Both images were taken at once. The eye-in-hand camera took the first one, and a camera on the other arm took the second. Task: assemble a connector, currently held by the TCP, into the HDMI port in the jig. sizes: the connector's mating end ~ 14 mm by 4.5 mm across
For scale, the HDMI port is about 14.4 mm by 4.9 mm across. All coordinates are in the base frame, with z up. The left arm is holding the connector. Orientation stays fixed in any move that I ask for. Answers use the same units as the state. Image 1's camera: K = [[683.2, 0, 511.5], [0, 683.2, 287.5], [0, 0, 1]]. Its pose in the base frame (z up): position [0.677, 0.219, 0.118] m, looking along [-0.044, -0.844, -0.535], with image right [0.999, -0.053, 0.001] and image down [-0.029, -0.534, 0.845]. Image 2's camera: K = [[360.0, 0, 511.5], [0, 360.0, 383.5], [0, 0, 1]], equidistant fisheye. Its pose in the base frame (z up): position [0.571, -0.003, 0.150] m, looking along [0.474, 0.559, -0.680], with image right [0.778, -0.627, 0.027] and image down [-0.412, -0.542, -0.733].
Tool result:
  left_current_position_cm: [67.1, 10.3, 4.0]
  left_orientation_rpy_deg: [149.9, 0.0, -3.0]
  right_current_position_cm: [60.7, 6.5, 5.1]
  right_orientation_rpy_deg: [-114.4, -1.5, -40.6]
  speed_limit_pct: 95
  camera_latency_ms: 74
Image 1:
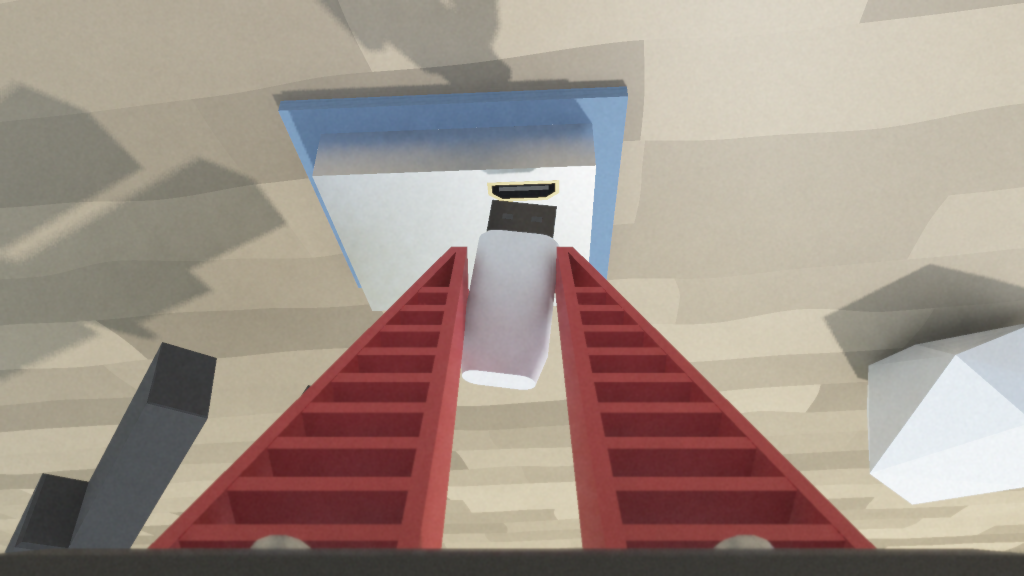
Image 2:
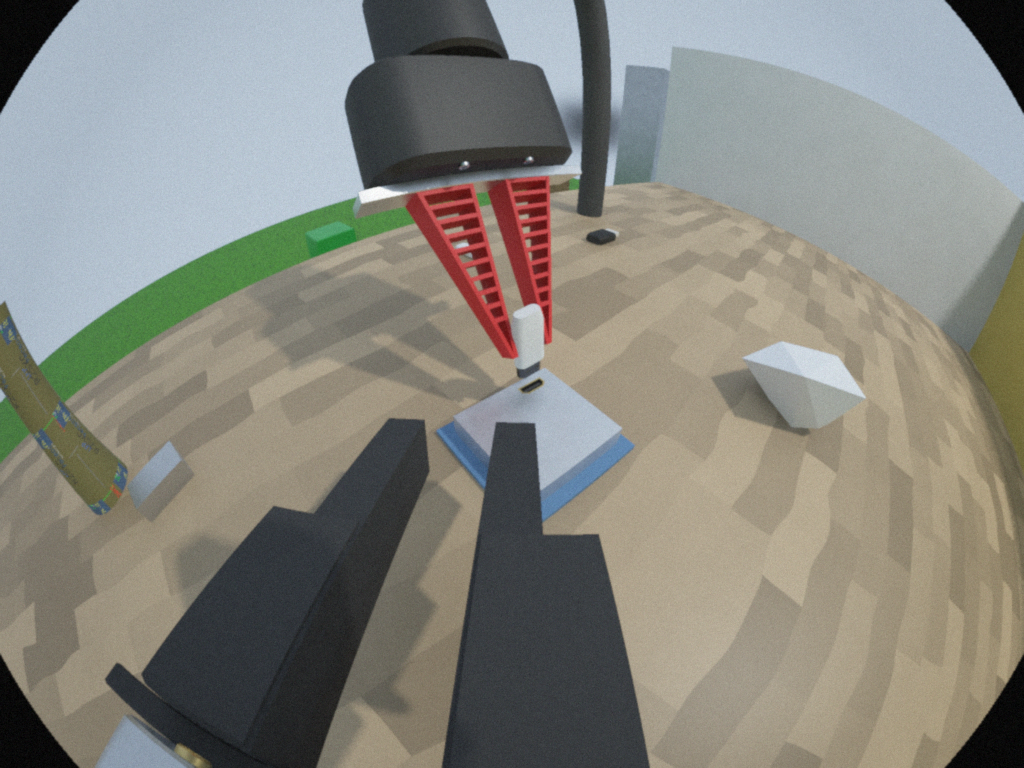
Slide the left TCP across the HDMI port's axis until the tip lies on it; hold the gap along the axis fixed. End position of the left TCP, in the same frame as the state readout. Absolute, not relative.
[67.1, 10.0, 4.0]
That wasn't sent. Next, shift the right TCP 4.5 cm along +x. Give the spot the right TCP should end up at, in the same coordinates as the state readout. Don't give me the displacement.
[65.2, 6.5, 5.1]
